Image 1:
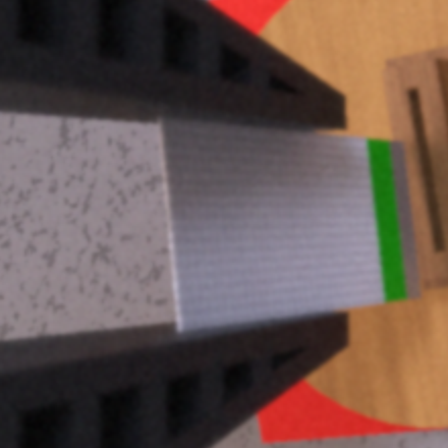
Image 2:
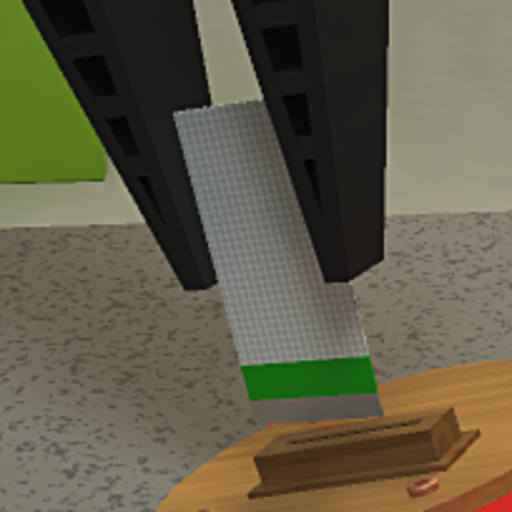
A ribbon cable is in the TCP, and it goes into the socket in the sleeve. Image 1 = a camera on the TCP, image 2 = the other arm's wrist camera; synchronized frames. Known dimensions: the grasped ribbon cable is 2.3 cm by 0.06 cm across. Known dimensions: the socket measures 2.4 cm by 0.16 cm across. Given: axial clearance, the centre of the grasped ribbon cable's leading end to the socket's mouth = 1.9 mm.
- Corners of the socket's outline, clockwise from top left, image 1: (407, 90), (416, 88), (444, 251), (434, 252)
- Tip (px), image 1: (410, 219)
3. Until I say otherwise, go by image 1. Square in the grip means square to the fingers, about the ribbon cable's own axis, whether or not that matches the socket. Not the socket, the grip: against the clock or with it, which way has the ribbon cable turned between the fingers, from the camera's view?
against
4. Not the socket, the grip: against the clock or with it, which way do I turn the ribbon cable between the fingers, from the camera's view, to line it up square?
with
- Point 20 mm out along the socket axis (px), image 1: (352, 180)
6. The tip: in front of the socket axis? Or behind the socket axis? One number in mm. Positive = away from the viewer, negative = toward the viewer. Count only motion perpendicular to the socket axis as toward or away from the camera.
3
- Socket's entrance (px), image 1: (426, 170)
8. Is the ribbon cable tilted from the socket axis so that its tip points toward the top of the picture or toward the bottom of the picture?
Down
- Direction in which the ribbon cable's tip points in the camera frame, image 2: [0.24, 0.92, 0.32]
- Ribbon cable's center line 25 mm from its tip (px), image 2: (280, 268)
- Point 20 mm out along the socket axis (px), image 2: (309, 311)
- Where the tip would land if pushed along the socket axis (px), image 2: (322, 430)
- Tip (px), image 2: (319, 420)
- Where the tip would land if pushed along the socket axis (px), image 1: (417, 218)
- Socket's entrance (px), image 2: (351, 432)
